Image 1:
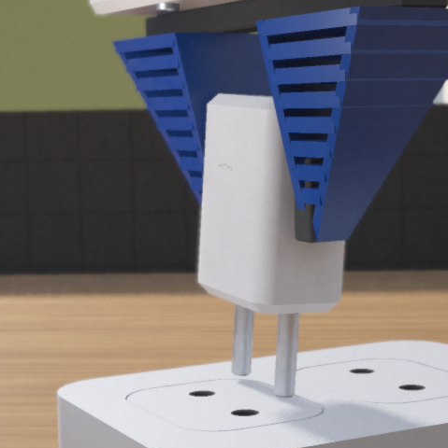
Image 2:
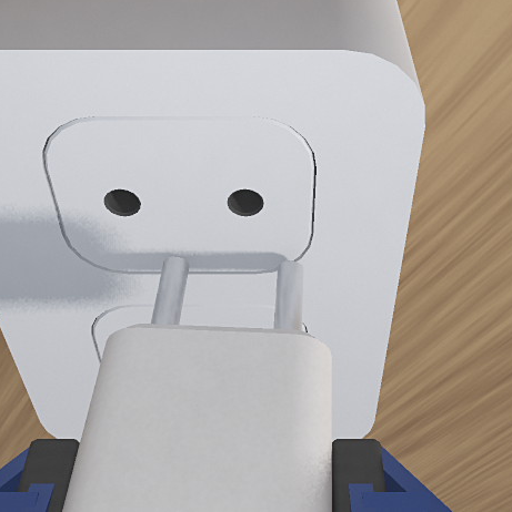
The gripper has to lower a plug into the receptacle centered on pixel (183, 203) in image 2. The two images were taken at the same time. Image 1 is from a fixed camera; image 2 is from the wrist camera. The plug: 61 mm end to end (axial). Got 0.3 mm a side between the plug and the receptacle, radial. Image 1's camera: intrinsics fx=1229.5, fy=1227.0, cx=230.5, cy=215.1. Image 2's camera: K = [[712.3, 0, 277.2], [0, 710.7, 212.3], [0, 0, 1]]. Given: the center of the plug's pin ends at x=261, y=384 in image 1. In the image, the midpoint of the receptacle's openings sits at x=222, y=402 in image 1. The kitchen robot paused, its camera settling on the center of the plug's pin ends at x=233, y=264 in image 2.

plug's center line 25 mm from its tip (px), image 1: x=268, y=269
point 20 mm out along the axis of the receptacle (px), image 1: x=220, y=306
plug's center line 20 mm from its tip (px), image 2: x=221, y=369
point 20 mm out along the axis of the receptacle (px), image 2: x=169, y=302
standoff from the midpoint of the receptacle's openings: 0.8 mm
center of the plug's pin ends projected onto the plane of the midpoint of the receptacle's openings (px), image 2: x=233, y=261
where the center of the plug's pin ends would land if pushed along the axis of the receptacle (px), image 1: x=261, y=388

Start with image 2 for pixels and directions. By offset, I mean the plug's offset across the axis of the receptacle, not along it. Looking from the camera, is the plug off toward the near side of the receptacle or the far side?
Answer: Far side

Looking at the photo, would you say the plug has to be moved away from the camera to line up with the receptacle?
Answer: No

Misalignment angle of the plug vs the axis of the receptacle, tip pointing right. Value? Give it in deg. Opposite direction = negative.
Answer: 2

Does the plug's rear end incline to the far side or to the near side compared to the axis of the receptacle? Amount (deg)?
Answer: far side, 4 degrees

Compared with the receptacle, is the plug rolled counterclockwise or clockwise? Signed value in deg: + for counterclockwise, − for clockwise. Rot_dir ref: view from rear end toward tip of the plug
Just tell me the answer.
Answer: 0

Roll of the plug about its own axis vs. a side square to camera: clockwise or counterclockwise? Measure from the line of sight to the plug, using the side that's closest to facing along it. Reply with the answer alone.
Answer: counterclockwise

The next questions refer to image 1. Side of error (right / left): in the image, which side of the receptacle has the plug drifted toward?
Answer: Right

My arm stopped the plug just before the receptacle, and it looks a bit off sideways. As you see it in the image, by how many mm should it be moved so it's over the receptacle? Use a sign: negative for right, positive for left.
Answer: +8.2 mm
